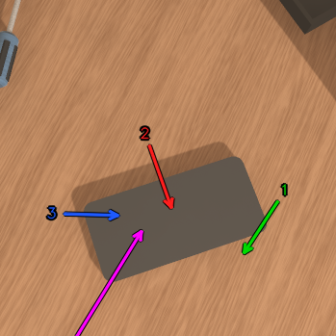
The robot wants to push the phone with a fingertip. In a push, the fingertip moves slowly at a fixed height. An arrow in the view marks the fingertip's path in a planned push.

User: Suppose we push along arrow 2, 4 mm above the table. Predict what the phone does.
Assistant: It slides along with almost no turn.
